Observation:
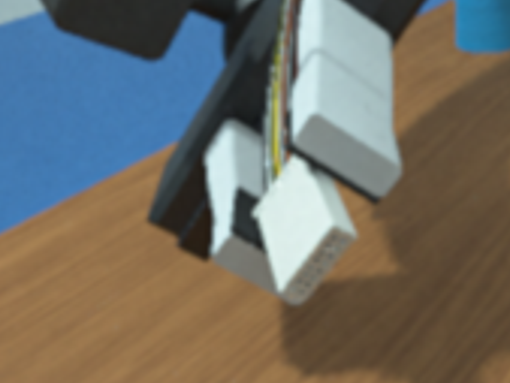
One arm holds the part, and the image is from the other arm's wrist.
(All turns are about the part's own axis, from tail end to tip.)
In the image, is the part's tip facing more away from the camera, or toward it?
Toward

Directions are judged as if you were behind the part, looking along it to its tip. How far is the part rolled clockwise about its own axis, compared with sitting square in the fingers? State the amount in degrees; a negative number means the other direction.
0
